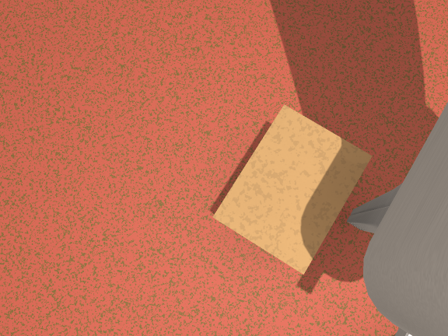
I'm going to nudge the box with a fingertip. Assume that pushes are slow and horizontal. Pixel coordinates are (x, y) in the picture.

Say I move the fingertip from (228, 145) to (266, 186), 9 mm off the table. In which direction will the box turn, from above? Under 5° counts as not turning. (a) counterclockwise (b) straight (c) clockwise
b
